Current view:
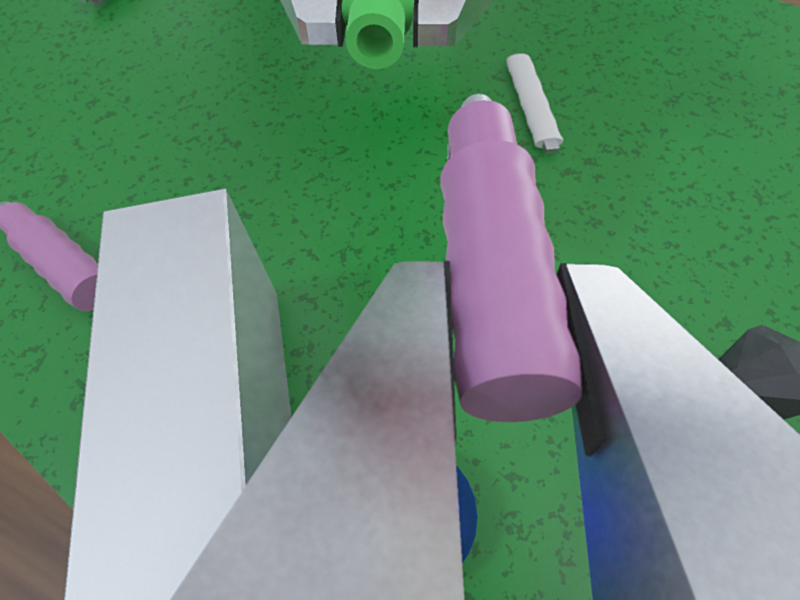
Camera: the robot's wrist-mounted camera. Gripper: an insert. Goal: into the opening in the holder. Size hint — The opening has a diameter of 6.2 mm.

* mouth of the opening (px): (374, 42)
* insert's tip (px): (476, 107)
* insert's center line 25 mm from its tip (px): (490, 201)
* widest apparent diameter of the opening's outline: 37 px
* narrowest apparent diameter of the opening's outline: 35 px
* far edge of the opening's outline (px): (376, 59)
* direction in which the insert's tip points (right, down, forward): [0.00, -0.82, 0.57]
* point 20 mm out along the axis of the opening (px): (366, 121)
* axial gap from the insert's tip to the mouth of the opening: 1 mm
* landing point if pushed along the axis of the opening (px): (476, 104)
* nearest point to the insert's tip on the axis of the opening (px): (374, 45)
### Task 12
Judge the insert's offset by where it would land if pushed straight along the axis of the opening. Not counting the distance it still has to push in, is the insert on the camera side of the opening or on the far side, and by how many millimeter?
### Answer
On the far side, 13 mm.
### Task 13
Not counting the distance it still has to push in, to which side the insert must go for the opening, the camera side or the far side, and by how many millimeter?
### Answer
To the camera side, 13 mm.
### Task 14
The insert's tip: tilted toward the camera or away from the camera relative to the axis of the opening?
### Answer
away
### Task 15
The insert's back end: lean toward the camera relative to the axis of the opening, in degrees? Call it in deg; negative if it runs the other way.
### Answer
+4
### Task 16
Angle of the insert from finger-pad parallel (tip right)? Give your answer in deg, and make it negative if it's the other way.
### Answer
-2
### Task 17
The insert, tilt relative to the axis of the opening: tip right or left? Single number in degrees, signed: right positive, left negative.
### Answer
-2
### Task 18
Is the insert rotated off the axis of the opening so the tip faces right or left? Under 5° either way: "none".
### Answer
none
